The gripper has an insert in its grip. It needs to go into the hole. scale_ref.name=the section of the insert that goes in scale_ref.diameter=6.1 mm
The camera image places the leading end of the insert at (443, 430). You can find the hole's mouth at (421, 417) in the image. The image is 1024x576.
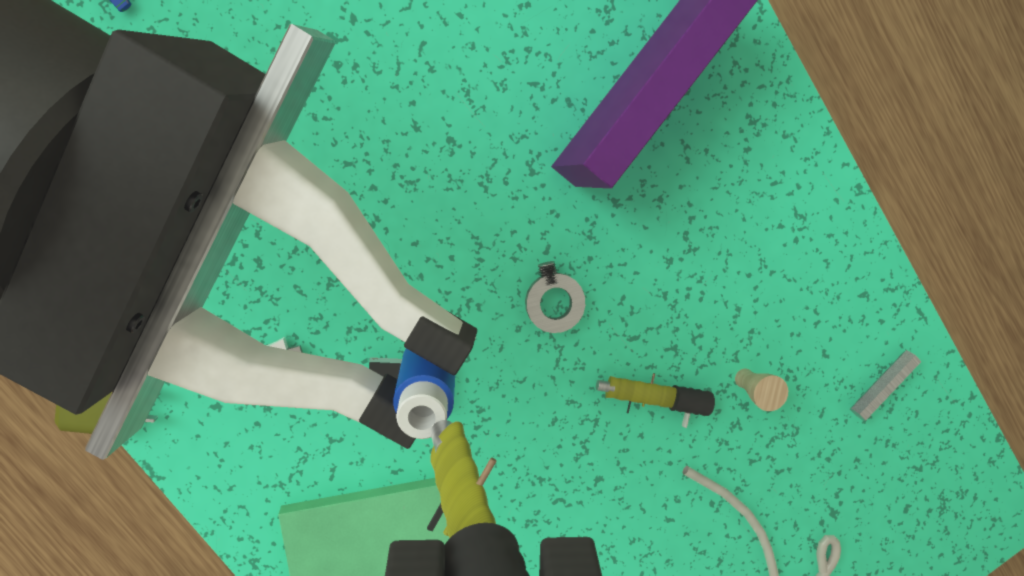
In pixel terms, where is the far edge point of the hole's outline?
(420, 429)
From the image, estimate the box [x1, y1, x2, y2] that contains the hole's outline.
[407, 405, 435, 429]
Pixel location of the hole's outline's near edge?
(422, 405)
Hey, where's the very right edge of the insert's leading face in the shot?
(455, 430)
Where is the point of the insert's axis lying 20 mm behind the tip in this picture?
(456, 477)
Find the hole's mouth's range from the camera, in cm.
17.8 cm
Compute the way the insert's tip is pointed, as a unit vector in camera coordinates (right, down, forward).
[-0.23, -0.32, 0.92]
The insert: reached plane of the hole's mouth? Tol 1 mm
yes
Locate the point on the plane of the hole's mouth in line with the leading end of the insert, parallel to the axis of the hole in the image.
(443, 429)
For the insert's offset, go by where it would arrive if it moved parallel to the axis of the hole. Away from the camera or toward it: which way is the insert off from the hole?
away
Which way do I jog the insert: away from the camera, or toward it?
toward
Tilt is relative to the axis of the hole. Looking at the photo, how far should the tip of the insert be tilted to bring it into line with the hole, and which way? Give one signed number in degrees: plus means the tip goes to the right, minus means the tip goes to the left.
10.4°
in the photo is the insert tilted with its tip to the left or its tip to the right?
left
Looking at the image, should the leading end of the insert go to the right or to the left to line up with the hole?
left
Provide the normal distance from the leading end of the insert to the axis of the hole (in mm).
6
